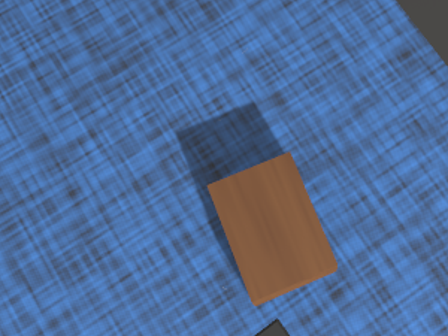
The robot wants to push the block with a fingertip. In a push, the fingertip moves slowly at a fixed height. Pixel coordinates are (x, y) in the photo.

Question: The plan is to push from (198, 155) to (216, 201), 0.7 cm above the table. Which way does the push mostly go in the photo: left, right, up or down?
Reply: down

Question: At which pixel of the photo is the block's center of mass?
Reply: (272, 228)

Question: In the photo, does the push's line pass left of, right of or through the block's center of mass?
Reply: Left of it

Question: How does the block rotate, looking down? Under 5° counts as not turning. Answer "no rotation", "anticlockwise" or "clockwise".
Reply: anticlockwise
